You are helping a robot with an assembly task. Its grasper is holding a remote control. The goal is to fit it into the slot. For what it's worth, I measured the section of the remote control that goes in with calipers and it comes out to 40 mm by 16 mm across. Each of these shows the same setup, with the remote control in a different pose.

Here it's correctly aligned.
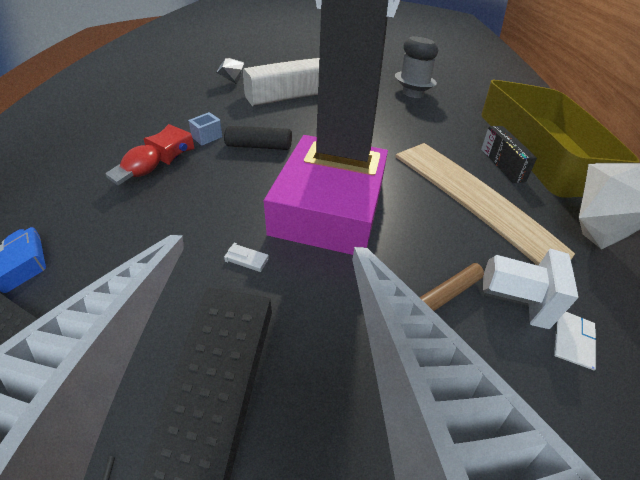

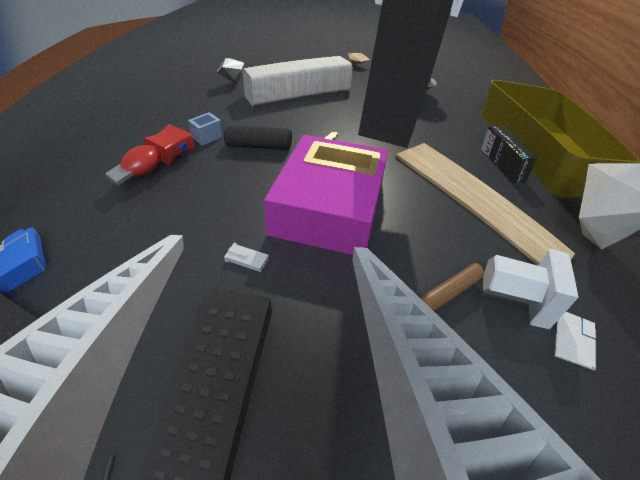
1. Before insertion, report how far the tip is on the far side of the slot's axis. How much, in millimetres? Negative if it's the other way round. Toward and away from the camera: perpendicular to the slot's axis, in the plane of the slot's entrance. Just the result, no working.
17.2
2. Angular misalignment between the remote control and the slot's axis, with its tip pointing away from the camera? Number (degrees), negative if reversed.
11
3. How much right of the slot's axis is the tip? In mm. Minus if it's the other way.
29.8
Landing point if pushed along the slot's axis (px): (381, 150)

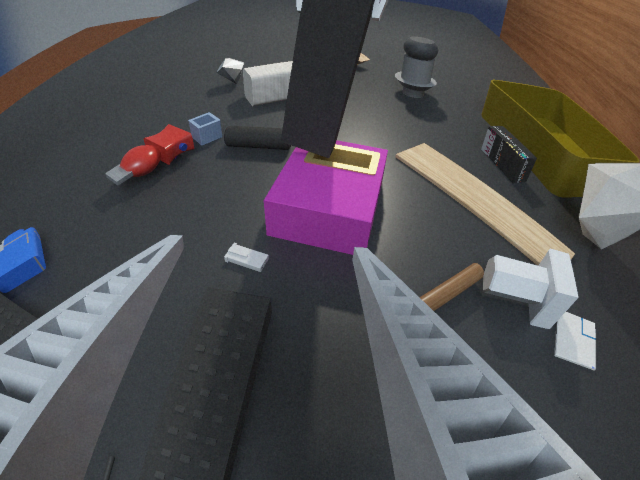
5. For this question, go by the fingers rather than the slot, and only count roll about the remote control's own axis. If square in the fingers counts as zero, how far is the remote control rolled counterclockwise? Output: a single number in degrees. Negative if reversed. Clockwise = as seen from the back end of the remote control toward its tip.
-3
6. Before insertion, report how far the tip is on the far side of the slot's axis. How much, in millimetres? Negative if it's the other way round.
6.4
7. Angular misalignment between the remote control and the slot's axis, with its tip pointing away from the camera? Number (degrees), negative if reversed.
7
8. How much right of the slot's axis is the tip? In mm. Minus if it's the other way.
-28.1
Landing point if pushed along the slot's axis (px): (307, 150)

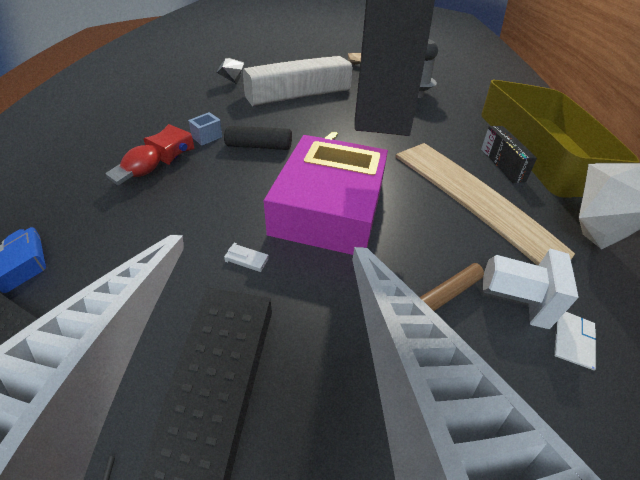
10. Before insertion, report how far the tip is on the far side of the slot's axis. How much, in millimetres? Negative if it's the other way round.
-0.7
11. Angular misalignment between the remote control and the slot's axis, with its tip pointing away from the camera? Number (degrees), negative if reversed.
0
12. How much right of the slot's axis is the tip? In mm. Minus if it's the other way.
26.3
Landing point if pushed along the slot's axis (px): (376, 161)

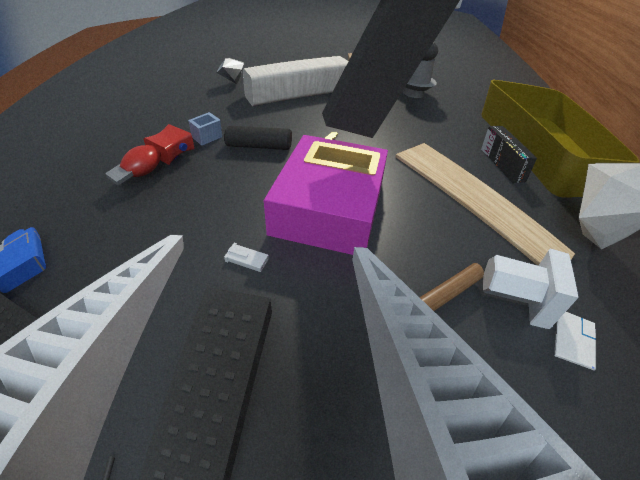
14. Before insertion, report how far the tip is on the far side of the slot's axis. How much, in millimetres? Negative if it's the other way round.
6.1
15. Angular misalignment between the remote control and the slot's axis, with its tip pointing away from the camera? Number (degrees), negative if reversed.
2
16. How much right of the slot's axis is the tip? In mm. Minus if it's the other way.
0.9
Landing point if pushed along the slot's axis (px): (344, 152)

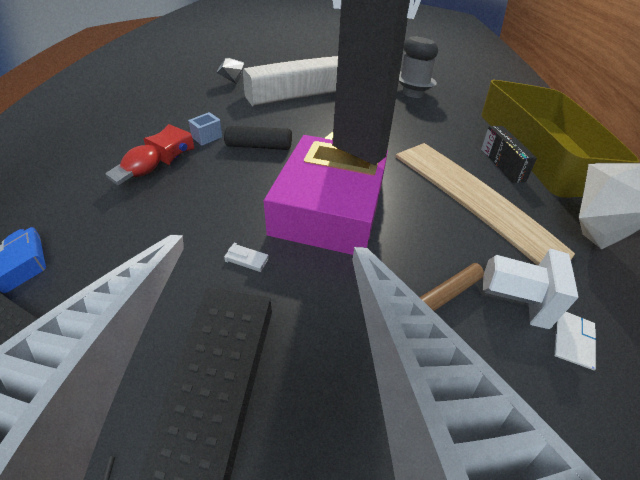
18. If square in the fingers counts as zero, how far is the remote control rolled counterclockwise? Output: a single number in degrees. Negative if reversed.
-23
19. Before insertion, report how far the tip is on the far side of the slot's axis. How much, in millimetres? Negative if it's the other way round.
2.2
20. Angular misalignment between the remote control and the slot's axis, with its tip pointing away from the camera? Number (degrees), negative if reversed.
0
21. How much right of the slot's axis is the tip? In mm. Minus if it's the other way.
11.8
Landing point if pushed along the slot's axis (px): (358, 156)

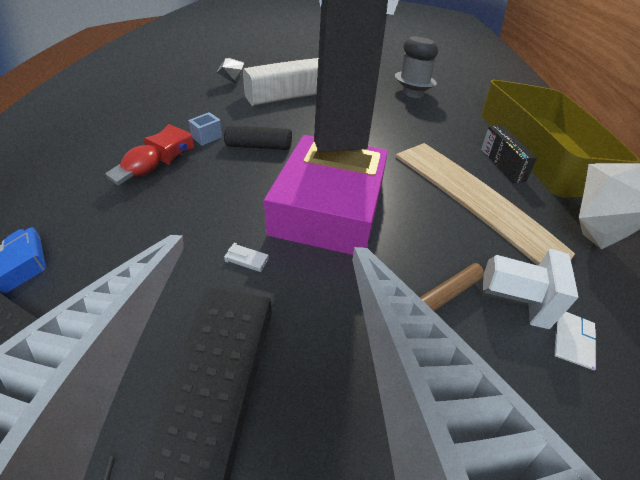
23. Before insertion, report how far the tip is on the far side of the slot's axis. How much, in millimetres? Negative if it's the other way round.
9.5
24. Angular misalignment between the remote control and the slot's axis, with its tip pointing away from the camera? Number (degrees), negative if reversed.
0
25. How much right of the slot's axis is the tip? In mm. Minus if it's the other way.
-2.8
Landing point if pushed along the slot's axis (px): (340, 149)

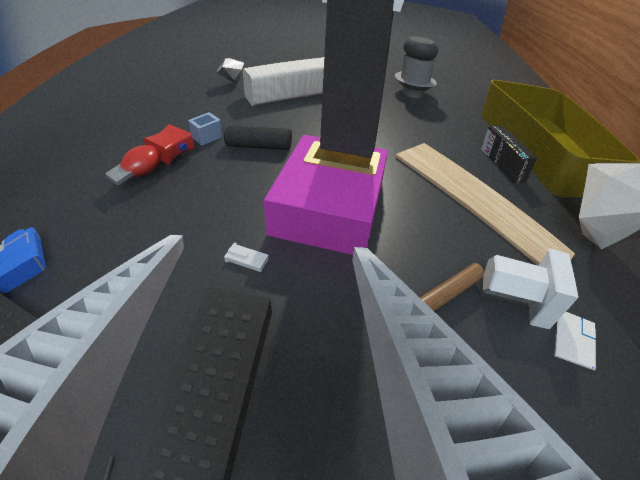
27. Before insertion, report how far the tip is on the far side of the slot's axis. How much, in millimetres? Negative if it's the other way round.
-1.0
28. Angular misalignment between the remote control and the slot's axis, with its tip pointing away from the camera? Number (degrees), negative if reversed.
-1
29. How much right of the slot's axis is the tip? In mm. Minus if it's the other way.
2.9
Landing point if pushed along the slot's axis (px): (346, 157)
